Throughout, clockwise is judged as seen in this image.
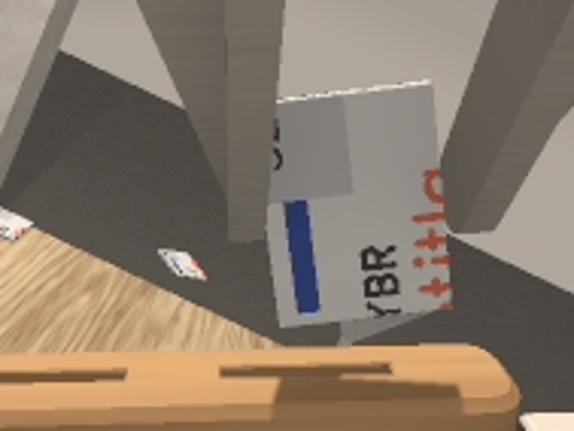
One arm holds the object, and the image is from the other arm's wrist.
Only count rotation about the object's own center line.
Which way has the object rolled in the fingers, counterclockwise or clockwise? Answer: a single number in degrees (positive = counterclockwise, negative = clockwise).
-5
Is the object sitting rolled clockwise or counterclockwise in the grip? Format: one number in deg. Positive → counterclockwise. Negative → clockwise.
-5
